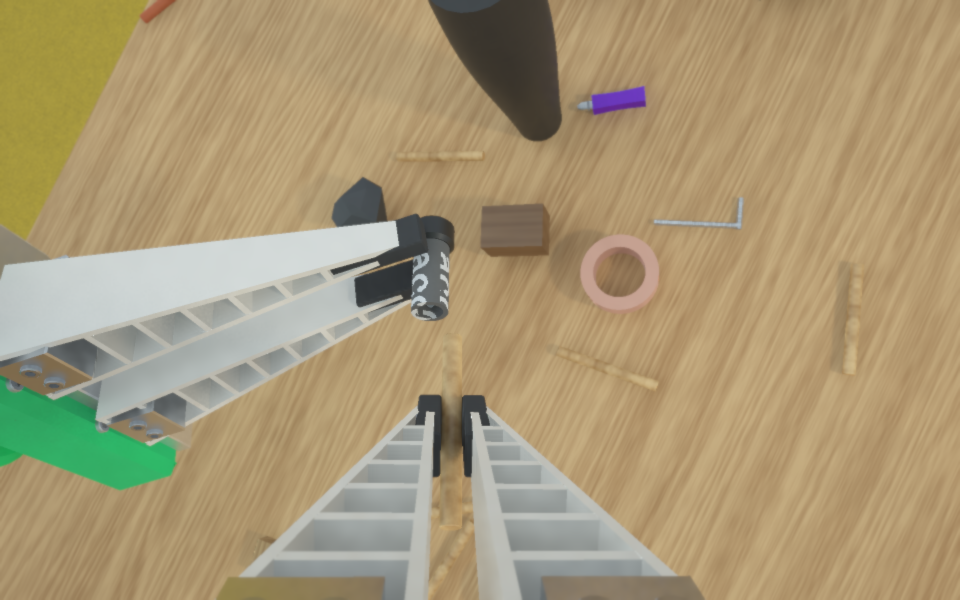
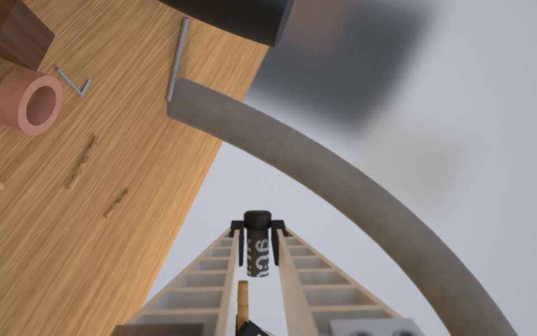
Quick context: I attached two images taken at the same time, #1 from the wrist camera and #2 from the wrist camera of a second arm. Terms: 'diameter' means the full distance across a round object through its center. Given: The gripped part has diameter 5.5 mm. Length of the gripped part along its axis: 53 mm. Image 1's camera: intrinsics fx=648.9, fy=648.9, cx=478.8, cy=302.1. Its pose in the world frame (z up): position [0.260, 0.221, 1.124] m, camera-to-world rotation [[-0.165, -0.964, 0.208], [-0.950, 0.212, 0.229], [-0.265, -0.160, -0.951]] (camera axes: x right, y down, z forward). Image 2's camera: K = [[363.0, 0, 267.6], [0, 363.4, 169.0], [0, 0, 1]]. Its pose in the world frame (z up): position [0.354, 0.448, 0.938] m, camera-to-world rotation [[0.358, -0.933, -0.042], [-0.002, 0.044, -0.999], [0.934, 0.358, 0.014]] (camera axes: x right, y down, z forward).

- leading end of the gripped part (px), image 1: (452, 337)
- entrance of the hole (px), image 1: (429, 311)
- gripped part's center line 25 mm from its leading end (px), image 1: (451, 420)
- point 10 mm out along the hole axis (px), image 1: (428, 343)
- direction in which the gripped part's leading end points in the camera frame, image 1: [-0.01, -0.85, 0.53]
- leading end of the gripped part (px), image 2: (242, 281)
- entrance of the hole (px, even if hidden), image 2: (257, 274)
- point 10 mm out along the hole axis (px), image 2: (257, 294)
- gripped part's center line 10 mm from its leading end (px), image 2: (242, 302)
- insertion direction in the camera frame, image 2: [0.00, -1.00, 0.00]
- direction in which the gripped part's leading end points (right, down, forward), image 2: [0.00, -1.00, 0.00]
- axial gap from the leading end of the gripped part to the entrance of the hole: 4.9 mm
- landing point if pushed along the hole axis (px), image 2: (242, 271)
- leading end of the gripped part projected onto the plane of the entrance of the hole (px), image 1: (452, 322)
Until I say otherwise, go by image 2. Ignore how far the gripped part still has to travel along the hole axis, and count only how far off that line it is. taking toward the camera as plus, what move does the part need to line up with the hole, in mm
+4.5 mm
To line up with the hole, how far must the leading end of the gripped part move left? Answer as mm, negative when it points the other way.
-7.3
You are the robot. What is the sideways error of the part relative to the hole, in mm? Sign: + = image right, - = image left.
-7.3 mm
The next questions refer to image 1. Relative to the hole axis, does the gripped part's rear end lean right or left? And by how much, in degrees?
0.0°
